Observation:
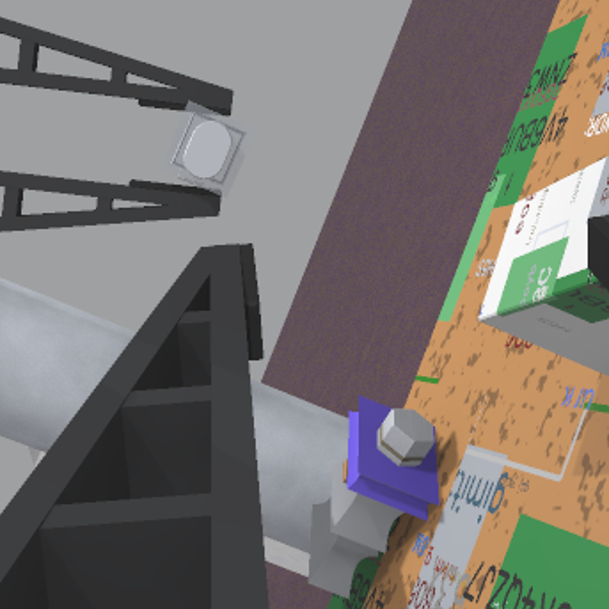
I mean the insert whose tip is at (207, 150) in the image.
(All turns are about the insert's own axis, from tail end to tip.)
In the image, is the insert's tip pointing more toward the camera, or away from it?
toward
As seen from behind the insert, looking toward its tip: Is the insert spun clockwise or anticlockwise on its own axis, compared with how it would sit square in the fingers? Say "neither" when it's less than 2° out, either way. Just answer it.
anticlockwise
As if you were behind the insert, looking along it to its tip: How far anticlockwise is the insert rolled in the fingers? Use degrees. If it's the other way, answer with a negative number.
17
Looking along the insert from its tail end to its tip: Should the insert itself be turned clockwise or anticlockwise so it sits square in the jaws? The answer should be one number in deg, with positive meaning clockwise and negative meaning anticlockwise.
17
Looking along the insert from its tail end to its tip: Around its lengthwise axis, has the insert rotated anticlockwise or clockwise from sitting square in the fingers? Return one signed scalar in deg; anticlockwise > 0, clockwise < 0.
17
